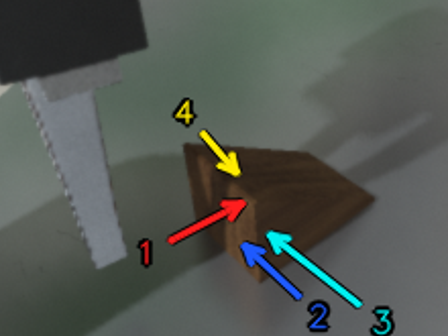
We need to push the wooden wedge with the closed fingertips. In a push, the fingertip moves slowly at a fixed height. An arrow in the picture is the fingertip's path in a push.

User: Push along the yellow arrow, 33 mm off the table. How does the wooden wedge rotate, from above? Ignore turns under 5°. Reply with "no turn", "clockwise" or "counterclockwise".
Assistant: counterclockwise
